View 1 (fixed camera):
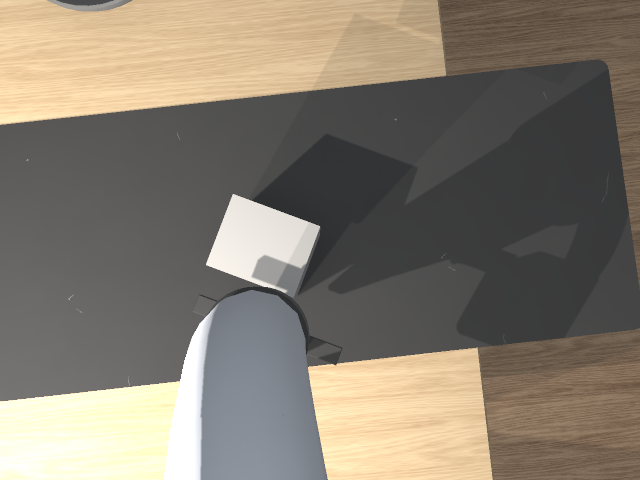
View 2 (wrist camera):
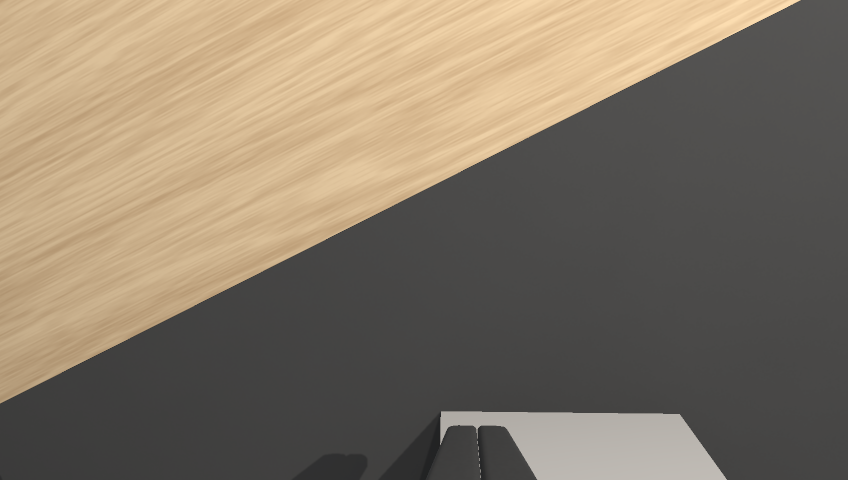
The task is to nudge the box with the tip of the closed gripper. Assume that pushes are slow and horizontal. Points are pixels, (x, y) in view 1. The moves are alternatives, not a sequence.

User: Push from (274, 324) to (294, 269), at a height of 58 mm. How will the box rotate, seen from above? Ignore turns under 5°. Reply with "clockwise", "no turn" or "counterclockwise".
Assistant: counterclockwise

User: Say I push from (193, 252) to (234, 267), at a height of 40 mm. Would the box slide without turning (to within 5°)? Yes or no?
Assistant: No

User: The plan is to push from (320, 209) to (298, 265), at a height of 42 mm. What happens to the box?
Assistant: It slides, and turns clockwise by about 30° (seen from above).
